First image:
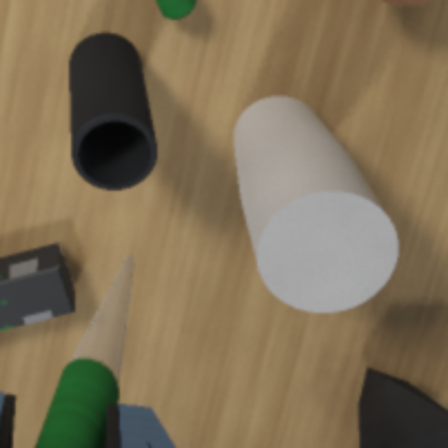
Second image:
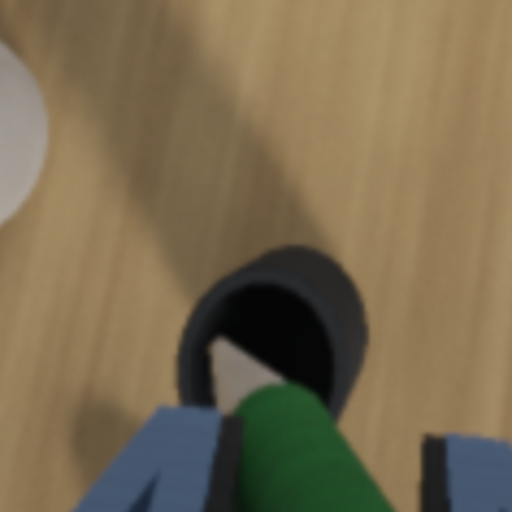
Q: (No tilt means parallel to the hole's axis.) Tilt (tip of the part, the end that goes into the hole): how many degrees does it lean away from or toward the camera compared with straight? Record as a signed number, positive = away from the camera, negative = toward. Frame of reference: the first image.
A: 8°
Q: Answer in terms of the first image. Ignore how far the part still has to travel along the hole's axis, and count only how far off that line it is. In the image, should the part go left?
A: Yes
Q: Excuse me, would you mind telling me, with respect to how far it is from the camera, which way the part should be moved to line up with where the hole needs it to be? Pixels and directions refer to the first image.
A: Nearer the camera
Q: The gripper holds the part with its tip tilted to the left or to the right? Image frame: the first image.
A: The tip is tilted to the right.
